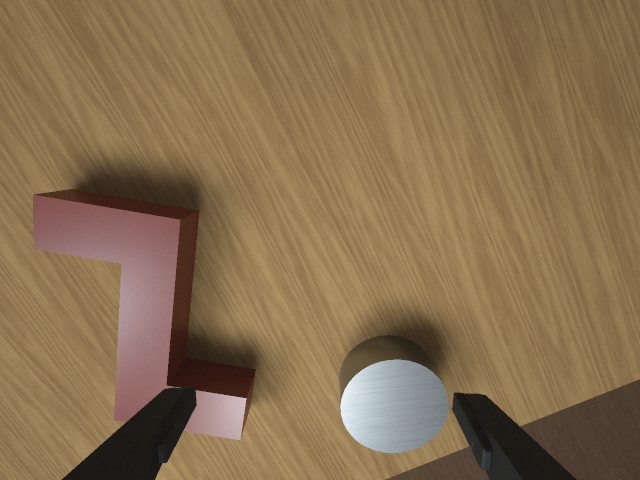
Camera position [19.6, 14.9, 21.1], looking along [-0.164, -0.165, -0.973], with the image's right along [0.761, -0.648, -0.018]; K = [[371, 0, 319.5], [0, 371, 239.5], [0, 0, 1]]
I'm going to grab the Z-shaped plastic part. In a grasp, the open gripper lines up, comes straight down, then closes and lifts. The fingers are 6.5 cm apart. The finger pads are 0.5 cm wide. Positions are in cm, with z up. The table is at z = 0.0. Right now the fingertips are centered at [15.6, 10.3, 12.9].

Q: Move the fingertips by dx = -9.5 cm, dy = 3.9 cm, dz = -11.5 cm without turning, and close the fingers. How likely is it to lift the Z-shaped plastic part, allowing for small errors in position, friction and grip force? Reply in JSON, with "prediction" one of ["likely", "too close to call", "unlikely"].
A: {"prediction": "likely"}

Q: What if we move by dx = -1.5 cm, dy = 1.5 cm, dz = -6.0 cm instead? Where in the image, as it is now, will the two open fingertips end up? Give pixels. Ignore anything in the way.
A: [196, 299] and [353, 301]

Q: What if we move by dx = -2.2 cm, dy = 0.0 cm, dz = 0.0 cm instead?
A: [138, 441] and [383, 446]

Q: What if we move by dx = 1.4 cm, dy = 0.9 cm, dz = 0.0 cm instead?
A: [213, 339] and [480, 343]

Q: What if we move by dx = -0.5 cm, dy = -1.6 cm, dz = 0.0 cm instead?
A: [225, 445] and [472, 450]

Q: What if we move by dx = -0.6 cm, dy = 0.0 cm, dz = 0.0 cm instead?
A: [180, 408] and [433, 413]

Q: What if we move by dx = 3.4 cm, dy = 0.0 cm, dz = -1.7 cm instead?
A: [300, 290] and [529, 294]

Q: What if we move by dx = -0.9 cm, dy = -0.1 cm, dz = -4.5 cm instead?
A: [222, 335] and [395, 338]
